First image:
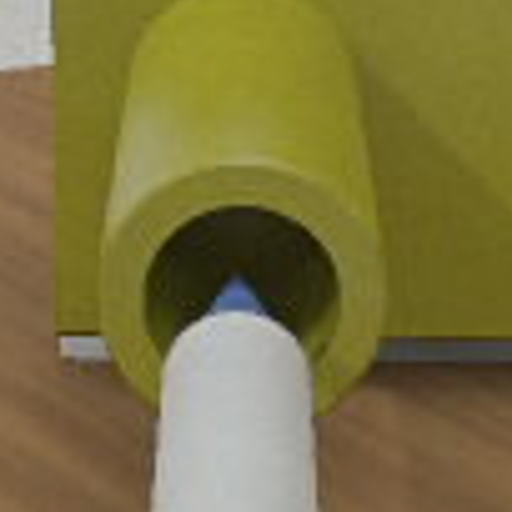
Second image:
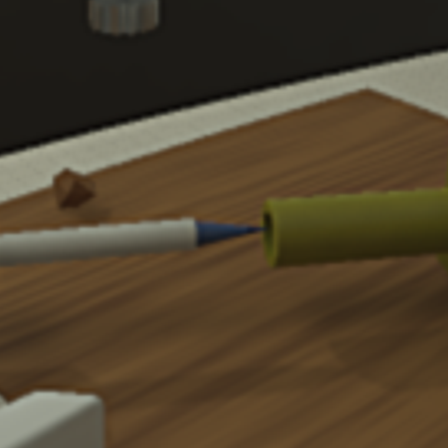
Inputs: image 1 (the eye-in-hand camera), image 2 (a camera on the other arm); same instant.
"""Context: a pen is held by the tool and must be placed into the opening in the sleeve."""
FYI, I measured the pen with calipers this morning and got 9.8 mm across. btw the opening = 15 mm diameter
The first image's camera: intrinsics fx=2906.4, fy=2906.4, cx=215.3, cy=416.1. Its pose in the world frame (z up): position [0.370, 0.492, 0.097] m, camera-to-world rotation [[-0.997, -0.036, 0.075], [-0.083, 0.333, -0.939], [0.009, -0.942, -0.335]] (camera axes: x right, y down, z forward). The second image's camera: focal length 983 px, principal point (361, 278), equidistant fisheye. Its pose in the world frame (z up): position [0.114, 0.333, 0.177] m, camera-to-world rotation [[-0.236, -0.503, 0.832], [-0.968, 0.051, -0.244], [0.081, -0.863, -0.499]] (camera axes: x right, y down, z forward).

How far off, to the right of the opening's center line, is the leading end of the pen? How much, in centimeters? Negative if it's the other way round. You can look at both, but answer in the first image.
-0.04
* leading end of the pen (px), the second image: (264, 229)
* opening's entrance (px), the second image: (268, 234)
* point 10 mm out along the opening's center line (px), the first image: (241, 343)
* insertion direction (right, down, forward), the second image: [0.95, -0.09, 0.31]
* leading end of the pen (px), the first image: (237, 283)
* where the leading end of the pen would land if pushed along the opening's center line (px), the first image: (237, 278)
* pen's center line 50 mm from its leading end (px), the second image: (105, 242)
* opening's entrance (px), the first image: (241, 302)
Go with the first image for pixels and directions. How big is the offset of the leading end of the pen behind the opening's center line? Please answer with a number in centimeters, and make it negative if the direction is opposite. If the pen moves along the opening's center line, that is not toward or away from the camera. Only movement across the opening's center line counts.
-0.19
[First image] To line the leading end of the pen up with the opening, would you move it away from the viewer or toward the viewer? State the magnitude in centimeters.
away, 0.19 cm
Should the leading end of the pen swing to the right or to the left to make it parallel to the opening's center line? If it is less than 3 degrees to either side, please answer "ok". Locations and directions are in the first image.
ok
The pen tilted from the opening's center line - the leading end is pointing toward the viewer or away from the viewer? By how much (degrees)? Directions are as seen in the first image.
0 degrees
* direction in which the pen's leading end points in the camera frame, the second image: [0.95, -0.09, 0.30]
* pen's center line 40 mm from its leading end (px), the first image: (235, 475)
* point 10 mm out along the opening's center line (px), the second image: (237, 237)
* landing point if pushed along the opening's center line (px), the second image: (268, 228)
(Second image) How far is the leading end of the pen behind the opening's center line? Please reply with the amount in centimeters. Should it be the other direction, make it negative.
-0.05
